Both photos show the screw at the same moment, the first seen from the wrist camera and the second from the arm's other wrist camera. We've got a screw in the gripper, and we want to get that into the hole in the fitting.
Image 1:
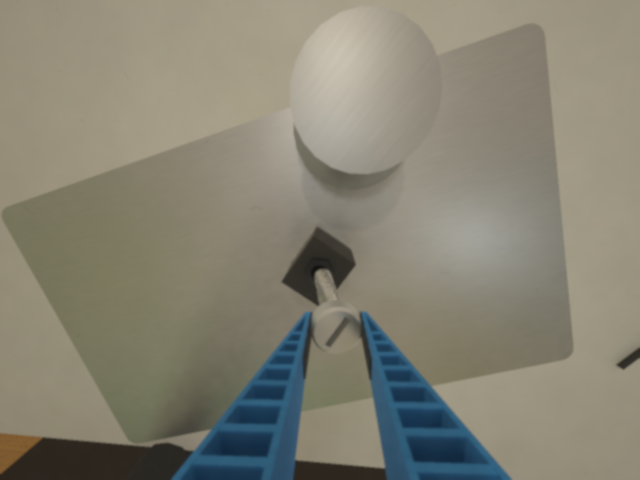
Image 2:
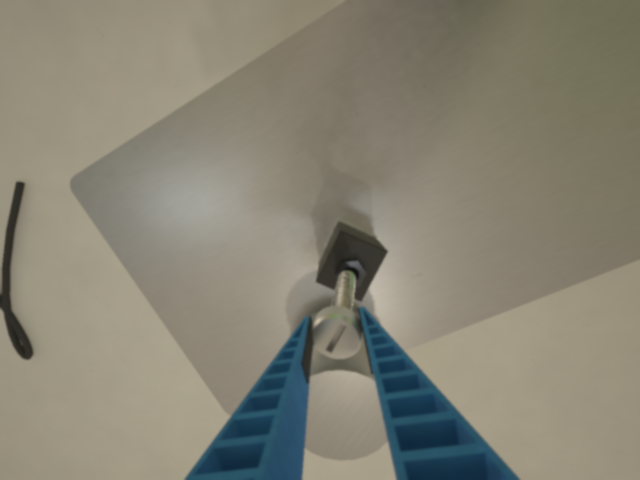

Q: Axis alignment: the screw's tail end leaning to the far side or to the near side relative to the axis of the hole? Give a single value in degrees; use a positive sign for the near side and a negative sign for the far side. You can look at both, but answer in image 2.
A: 0
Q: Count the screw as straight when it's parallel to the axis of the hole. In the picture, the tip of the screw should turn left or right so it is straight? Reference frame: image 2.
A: left
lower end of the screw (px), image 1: (322, 276)
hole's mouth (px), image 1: (319, 273)
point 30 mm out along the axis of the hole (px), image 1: (316, 290)
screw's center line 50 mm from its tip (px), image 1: (332, 312)
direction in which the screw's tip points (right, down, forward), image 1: [-0.08, -0.21, 0.97]
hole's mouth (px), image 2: (350, 274)
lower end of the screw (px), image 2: (347, 278)
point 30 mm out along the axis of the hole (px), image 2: (354, 292)
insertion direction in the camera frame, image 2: [0.05, -0.21, 0.98]
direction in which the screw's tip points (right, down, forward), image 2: [0.19, -0.24, 0.95]
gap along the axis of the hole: 0.0056 m
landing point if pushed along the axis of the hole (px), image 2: (346, 275)
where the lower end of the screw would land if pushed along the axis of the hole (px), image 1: (323, 273)
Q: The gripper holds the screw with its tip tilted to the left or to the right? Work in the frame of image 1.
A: The tip is tilted to the left.
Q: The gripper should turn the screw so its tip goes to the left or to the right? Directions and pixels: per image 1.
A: So the tip goes to the right.
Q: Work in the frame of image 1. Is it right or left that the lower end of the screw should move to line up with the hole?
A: left
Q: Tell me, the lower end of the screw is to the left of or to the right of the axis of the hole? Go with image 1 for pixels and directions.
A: right
